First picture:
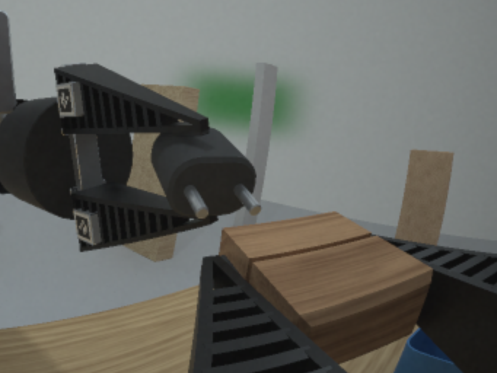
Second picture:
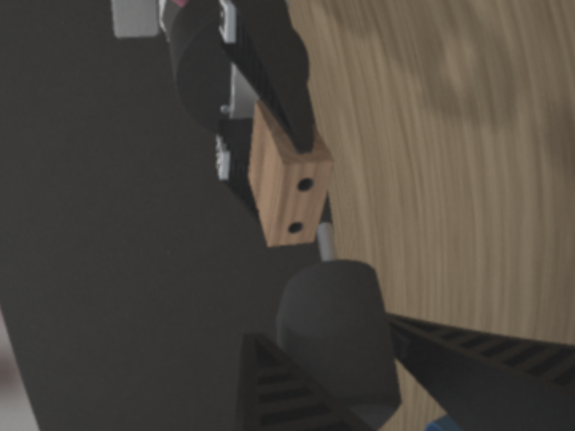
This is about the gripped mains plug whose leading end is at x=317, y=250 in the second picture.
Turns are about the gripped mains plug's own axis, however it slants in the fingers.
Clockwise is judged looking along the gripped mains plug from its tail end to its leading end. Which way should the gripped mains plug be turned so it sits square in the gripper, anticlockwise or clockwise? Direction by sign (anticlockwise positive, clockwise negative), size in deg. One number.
-11

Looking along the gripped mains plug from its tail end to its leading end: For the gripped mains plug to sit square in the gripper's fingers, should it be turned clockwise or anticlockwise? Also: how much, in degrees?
clockwise, 11°

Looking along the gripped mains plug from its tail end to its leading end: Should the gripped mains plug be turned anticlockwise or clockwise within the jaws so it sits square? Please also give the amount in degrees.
clockwise, 11°
